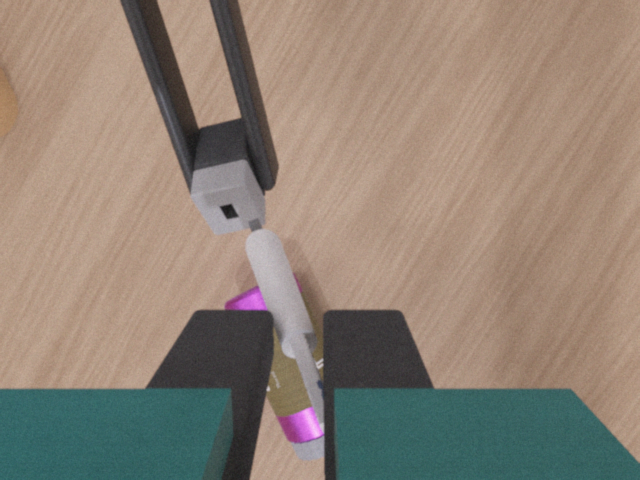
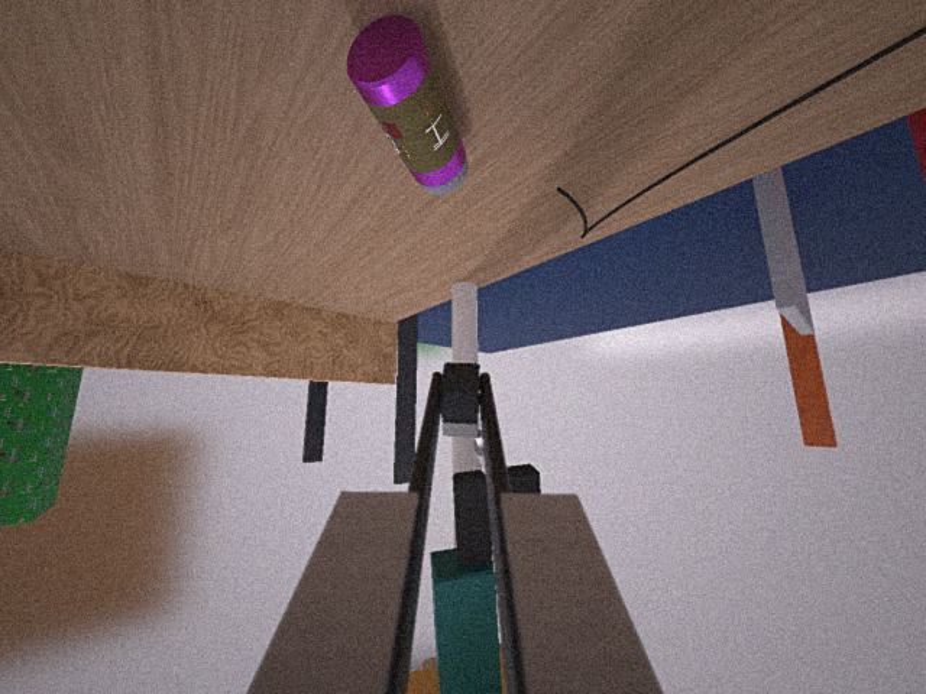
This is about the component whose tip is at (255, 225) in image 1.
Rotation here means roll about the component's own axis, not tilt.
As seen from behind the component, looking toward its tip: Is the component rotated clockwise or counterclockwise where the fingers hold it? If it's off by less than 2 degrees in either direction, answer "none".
counterclockwise

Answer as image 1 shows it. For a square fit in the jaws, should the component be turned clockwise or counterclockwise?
clockwise
